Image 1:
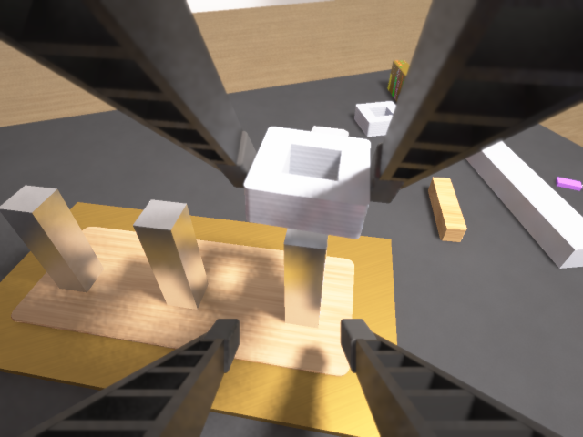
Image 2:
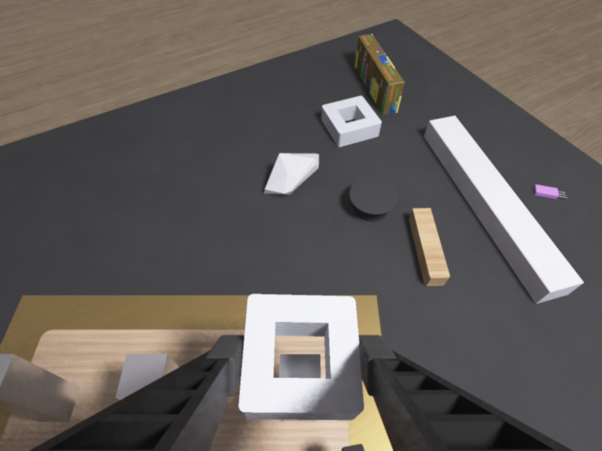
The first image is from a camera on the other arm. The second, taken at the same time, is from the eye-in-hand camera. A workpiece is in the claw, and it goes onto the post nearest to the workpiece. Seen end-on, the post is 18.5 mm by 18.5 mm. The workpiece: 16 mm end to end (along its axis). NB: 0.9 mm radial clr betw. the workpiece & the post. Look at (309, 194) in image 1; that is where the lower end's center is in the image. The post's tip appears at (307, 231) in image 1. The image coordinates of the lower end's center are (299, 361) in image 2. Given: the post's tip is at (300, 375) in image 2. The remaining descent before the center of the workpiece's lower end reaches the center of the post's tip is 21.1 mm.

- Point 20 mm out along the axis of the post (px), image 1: (309, 196)
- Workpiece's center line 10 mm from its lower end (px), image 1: (311, 174)
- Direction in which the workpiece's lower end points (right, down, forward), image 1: [-0.06, 0.72, 0.69]
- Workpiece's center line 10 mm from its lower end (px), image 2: (301, 354)
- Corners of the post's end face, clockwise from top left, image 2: (279, 354), (320, 354), (321, 397), (278, 397)
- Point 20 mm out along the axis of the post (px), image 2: (300, 362)
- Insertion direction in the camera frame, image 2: [0.00, 0.57, 0.82]
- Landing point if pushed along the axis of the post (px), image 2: (299, 375)
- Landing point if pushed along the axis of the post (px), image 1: (307, 231)

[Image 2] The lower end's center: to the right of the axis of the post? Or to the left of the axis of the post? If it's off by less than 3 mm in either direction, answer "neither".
neither
